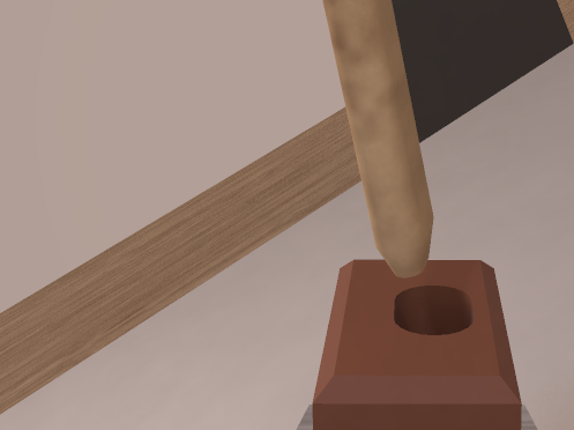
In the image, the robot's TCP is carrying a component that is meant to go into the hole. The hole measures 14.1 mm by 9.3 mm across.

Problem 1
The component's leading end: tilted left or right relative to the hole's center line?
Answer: right
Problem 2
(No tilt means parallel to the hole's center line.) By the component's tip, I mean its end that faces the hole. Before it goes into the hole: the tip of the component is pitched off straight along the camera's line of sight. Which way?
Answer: Away from the lens
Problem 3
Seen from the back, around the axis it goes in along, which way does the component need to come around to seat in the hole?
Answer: Counterclockwise
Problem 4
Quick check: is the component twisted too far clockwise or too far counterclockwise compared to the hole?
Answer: clockwise
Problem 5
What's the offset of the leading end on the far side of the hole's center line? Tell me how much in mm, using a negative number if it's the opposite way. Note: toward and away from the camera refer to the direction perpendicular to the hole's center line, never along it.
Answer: -7.9
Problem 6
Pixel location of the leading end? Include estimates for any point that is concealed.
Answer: (412, 264)
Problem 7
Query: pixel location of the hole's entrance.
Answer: (433, 308)
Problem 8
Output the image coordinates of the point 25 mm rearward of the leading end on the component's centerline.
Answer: (366, 43)
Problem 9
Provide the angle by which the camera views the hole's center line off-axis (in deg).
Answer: 66°
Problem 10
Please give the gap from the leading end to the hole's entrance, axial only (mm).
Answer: 8.7 mm
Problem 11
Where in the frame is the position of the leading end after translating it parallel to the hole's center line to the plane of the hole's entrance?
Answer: (412, 338)
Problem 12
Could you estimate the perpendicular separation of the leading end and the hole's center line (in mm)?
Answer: 8.2 mm
